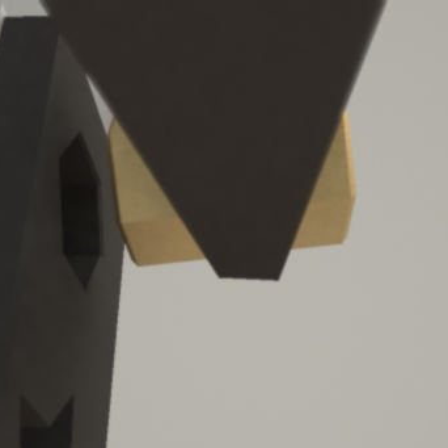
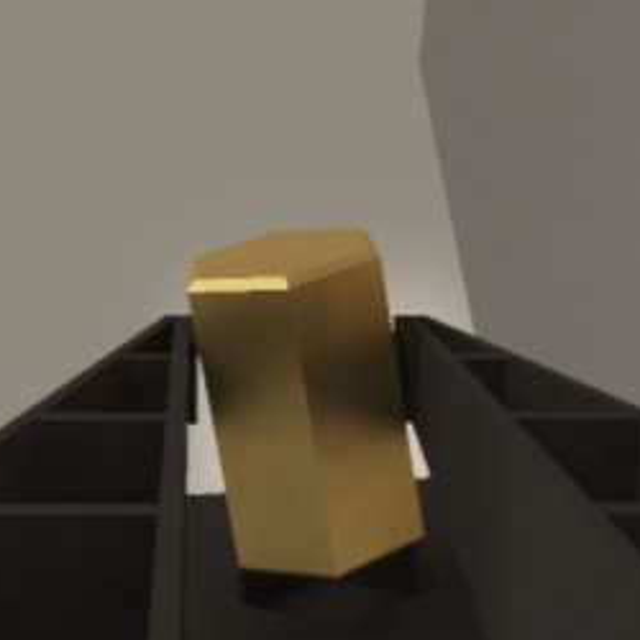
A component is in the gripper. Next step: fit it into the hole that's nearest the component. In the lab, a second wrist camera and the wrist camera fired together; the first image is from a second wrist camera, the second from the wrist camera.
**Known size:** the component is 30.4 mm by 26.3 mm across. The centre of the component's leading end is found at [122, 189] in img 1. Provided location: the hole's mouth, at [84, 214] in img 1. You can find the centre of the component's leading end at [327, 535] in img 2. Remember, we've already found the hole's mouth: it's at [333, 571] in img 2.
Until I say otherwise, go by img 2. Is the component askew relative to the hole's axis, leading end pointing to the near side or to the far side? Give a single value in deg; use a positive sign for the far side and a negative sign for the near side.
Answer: 0.5
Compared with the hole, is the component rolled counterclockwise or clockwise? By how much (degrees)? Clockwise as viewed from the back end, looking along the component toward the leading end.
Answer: Counterclockwise, 0.2°
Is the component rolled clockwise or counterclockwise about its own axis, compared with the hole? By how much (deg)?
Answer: Counterclockwise, 0.2°
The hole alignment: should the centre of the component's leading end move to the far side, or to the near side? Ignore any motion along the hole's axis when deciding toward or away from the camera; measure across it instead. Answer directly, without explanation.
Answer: Far side
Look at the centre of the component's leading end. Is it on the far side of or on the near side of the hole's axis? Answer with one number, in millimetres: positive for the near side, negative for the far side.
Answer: 6.4
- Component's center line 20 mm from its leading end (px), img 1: [224, 179]
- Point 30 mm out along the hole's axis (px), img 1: [231, 210]
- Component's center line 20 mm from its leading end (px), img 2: [305, 408]
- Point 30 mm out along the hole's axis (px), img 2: [321, 385]
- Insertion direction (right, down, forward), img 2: [0.08, 0.97, 0.25]
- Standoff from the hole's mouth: 9.0 mm
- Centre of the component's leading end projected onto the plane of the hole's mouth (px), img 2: [331, 590]
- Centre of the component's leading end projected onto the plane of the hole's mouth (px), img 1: [76, 190]
